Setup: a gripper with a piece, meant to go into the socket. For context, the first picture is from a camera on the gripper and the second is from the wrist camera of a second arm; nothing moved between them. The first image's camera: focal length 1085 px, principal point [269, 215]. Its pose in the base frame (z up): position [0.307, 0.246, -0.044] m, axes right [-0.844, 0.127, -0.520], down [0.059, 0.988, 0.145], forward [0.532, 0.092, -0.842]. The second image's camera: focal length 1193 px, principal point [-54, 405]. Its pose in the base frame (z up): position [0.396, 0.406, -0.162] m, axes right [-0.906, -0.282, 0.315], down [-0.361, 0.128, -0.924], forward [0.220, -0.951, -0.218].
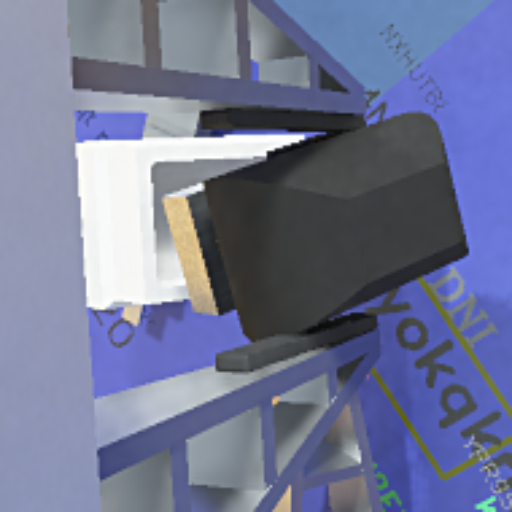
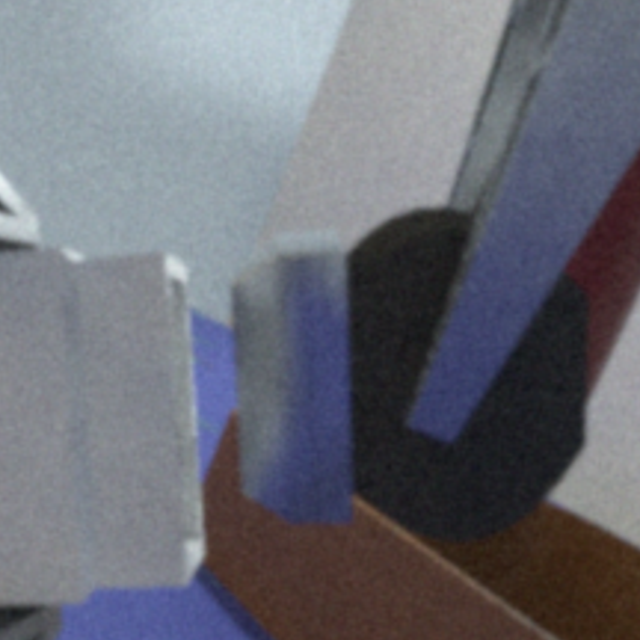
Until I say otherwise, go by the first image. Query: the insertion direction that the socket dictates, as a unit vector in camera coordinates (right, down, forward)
[-0.55, -0.01, 0.83]
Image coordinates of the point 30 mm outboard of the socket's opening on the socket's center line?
[367, 219]
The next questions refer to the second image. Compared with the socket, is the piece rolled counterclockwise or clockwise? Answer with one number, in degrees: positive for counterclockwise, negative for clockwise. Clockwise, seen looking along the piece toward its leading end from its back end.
13.3
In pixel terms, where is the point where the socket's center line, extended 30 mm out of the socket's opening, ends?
[456, 400]
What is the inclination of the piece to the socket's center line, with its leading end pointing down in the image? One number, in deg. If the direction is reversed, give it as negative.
-0.8
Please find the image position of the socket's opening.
[186, 414]
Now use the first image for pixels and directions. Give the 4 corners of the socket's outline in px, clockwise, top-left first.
[150, 161], [328, 153], [333, 267], [157, 288]
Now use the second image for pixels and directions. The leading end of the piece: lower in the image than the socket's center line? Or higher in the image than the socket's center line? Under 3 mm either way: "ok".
Higher
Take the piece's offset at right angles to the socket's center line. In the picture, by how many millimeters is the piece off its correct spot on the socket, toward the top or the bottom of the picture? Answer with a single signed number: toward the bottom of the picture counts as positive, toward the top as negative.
-4 mm
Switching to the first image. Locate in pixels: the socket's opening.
[247, 217]
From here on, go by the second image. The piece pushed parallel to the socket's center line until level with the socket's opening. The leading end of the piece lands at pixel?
[183, 380]
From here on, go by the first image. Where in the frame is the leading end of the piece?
[246, 222]
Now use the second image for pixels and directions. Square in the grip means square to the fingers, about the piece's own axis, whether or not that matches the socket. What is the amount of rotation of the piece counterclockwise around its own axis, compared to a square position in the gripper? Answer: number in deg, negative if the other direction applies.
13.3
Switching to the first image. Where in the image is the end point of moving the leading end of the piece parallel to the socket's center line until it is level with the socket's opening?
[224, 222]
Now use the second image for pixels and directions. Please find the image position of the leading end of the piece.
[237, 377]
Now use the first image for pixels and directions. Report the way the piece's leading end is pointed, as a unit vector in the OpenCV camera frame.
[-0.56, 0.01, 0.83]
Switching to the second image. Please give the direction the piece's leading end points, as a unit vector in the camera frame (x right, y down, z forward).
[-0.96, 0.04, 0.27]
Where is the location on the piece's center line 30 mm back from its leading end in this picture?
[516, 363]
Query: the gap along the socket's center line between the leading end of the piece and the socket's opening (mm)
6 mm
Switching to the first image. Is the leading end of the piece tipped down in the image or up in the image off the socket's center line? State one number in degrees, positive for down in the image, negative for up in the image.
1.0
